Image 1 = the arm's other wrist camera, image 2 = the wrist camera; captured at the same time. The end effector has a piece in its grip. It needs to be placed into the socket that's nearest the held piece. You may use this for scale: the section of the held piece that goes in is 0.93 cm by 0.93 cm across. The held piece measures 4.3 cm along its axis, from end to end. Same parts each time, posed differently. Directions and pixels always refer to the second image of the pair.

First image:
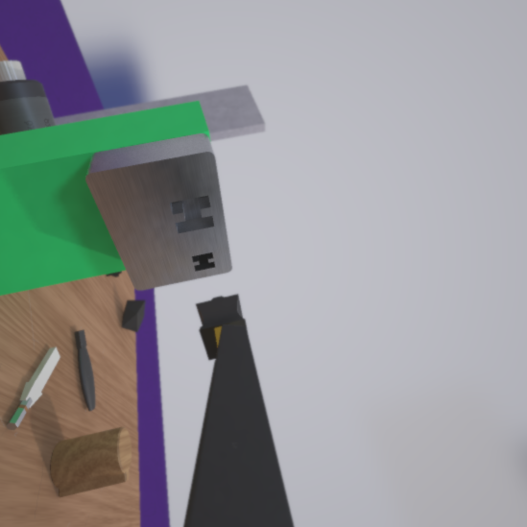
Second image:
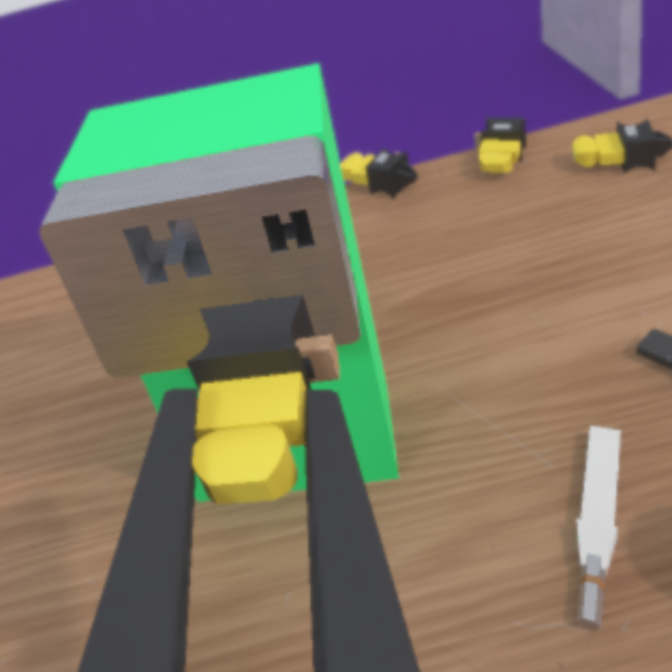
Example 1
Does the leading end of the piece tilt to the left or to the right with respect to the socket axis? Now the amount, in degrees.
Right, 3°
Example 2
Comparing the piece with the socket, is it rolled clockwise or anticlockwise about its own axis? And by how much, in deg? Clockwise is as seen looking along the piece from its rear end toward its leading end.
Anticlockwise, 2°
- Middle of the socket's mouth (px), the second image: [288, 231]
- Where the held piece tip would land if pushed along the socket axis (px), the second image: [271, 221]
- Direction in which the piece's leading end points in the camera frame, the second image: [0.10, -0.55, 0.83]

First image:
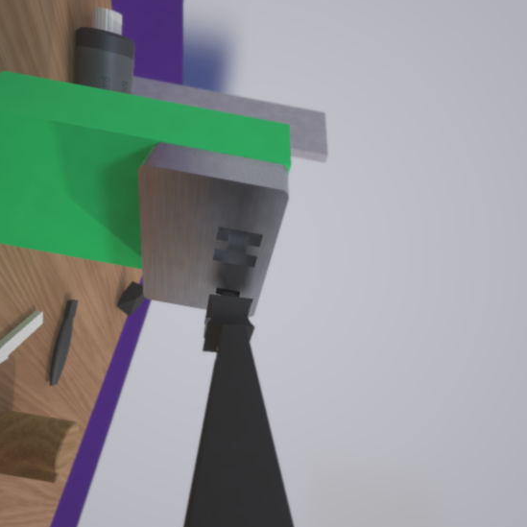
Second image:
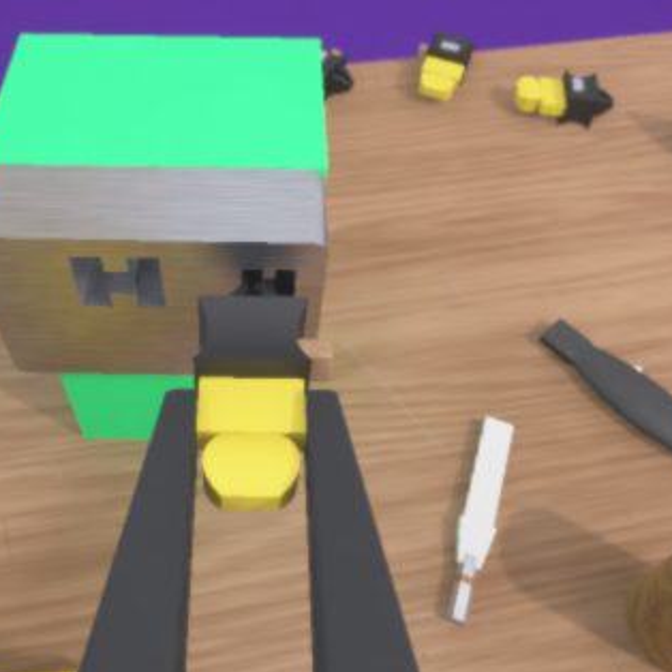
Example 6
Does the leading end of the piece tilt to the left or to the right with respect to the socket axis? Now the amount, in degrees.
Left, 1°
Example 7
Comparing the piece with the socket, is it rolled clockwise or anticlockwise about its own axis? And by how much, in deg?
Clockwise, 1°
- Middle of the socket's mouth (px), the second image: [268, 285]
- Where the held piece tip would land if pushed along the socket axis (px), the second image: [252, 284]
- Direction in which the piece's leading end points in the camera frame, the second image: [0.00, -0.68, 0.73]

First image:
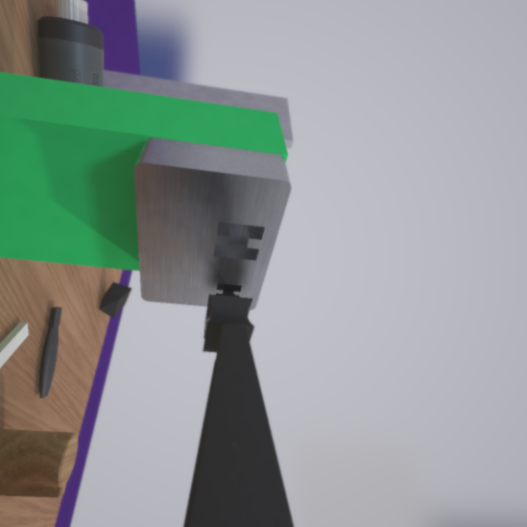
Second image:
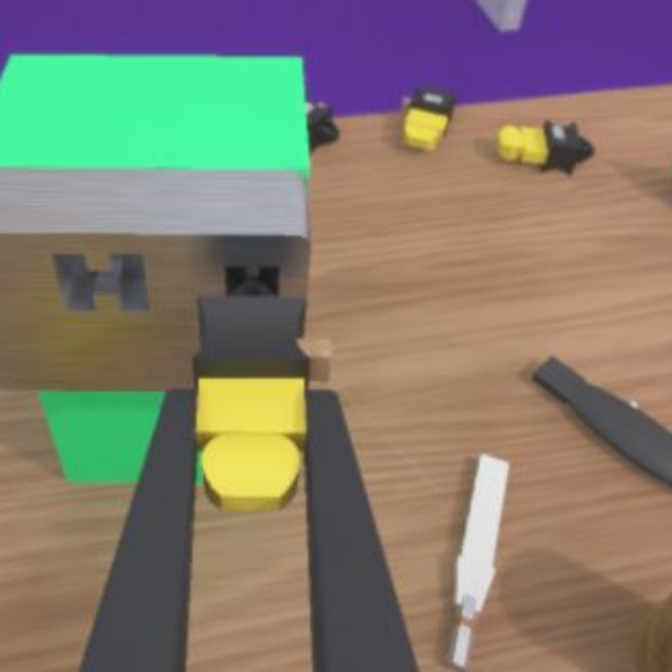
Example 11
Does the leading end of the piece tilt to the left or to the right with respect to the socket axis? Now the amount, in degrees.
0°
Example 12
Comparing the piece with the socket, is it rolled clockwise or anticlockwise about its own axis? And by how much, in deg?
0°
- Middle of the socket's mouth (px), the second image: [252, 284]
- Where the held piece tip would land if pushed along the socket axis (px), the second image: [252, 284]
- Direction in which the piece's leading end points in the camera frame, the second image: [0.00, -0.68, 0.73]

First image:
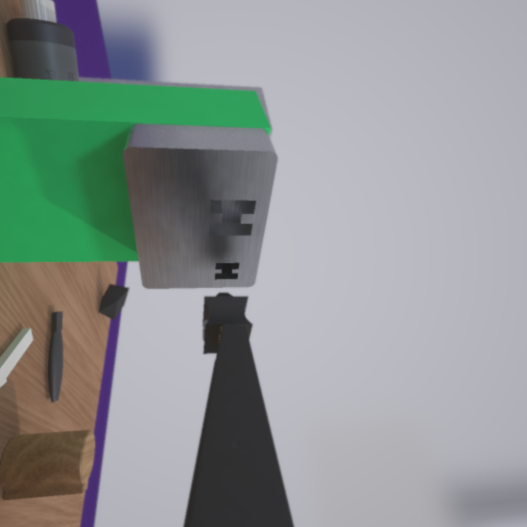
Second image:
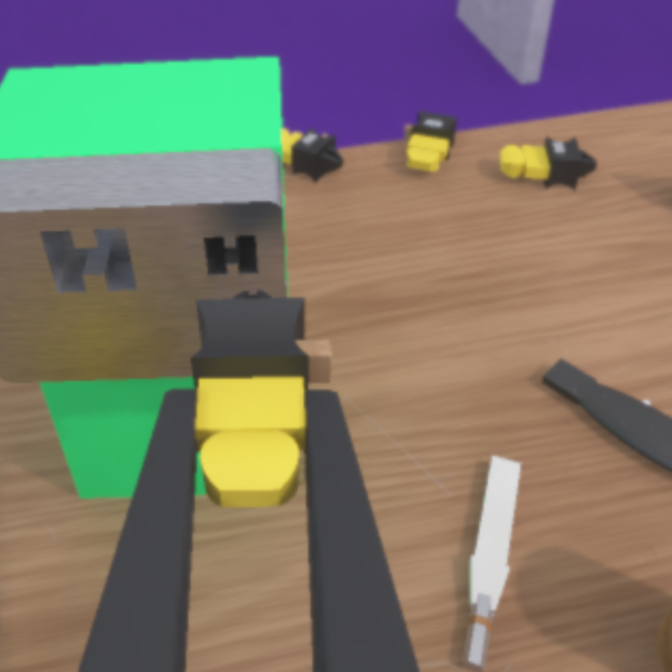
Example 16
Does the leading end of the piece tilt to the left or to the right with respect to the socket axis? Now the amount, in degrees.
0°
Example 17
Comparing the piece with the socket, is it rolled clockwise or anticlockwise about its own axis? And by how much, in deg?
Clockwise, 1°
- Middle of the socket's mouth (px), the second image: [231, 256]
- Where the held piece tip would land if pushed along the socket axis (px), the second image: [253, 262]
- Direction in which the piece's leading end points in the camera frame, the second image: [0.00, -0.61, 0.79]
